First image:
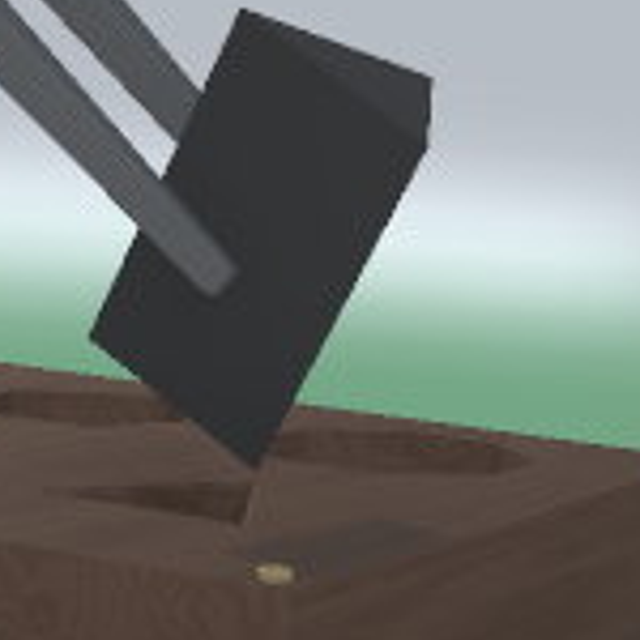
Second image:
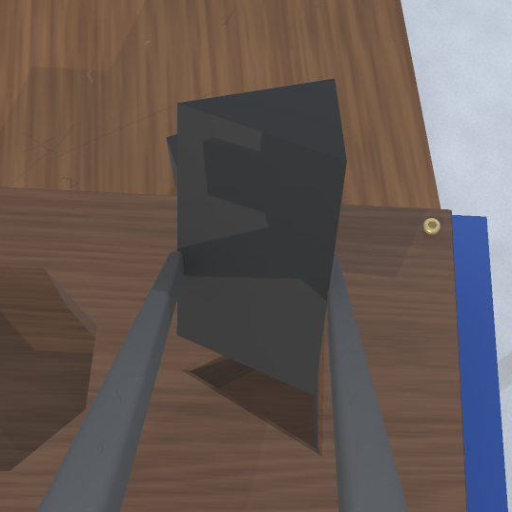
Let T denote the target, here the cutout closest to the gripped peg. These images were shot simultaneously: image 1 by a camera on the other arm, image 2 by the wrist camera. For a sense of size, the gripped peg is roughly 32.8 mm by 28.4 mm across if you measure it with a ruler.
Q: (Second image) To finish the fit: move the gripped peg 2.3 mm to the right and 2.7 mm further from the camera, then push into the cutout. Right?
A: No. That move goes the wrong way. Swing the gripped peg's top 2 degrees to the left and 29 degrees nearer to the camera, pivoting on its bottom. Move the gripped peg 2.3 mm to the right and 2.7 mm nearer to the camera. Then guide it straight in.
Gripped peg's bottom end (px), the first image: [207, 395]
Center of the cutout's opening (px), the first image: [180, 497]
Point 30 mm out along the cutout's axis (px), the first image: [185, 293]
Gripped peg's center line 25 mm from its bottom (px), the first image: [280, 252]
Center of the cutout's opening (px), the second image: [276, 373]
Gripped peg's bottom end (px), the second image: [267, 339]
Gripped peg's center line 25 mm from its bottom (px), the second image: [275, 243]
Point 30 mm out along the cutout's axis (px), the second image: [278, 327]
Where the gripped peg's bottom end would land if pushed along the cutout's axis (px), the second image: [266, 361]
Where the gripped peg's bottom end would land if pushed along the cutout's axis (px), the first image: [205, 498]

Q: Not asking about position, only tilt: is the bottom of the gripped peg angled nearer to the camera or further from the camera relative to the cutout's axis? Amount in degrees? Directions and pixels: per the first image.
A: 19 degrees further
